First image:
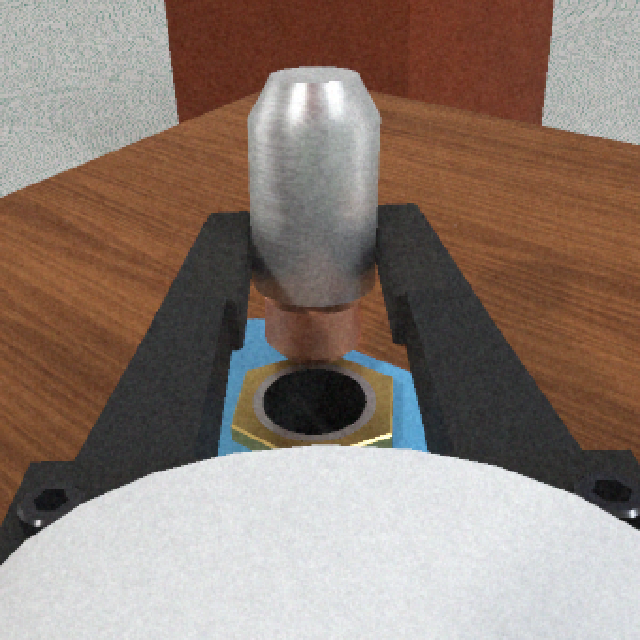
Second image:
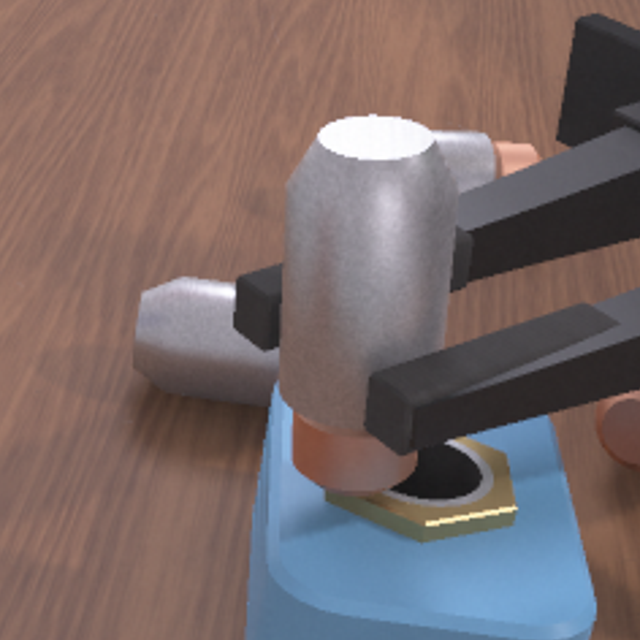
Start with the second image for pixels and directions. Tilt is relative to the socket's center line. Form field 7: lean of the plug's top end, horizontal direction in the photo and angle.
Left, 6°
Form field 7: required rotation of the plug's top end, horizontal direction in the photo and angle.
Right, 6°
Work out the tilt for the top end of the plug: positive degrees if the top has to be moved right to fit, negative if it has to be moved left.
+6°
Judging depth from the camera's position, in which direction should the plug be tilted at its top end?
Away from the camera's position
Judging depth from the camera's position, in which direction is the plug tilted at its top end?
Toward the camera's position
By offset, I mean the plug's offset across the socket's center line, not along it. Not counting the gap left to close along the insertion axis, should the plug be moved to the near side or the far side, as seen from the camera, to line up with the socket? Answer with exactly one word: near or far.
far
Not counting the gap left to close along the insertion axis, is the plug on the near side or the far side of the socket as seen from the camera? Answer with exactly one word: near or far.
near
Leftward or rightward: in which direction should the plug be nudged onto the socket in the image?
Rightward
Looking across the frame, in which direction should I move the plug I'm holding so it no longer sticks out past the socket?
To the right.
